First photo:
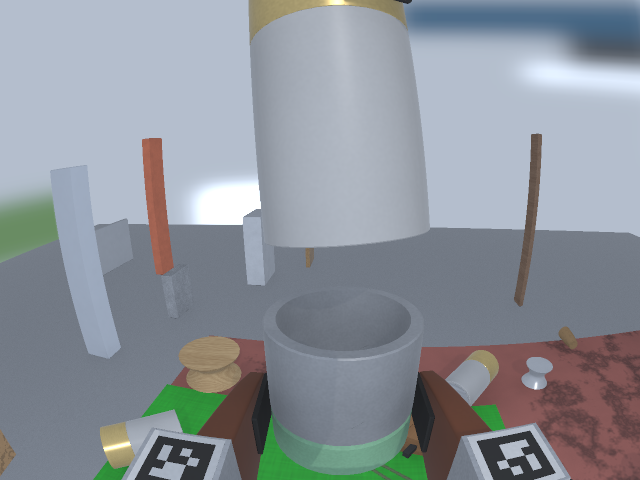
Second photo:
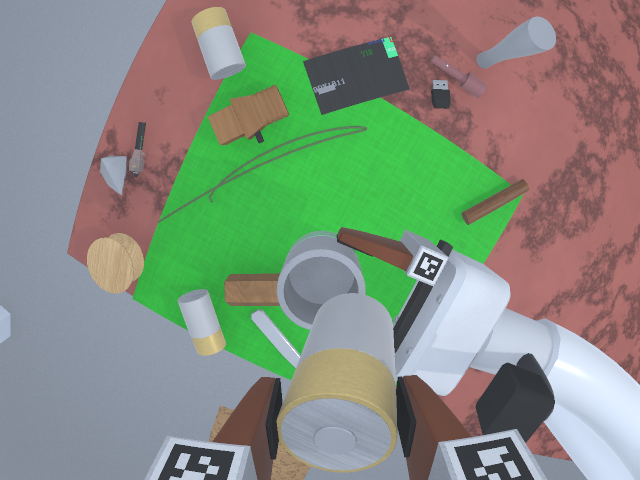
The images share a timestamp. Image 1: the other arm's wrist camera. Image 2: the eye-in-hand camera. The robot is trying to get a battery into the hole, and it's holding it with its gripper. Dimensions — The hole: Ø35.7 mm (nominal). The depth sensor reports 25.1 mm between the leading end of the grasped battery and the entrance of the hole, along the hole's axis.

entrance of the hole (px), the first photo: [343, 315]
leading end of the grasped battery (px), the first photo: [347, 235]
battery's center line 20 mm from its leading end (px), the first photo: [338, 135]
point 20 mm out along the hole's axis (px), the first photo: [344, 241]
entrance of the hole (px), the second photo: [321, 292]
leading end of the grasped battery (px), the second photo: [353, 328]
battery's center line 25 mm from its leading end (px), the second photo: [347, 363]
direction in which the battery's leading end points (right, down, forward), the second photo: [0.15, -0.26, 0.95]
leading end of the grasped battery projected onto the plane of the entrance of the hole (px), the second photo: [349, 303]
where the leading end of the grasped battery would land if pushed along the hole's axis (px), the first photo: [345, 344]

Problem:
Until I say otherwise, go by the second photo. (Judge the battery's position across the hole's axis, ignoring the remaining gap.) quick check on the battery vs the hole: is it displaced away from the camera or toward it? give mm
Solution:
away from the camera, 7 mm

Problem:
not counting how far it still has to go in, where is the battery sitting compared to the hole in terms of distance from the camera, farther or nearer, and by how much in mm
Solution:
farther, 7 mm

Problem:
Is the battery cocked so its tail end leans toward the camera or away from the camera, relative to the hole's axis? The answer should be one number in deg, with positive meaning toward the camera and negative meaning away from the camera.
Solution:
-1

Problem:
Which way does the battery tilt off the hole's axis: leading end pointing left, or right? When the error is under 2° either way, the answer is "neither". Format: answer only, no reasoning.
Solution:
right

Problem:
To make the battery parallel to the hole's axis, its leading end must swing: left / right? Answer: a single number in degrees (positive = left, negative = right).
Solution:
+8
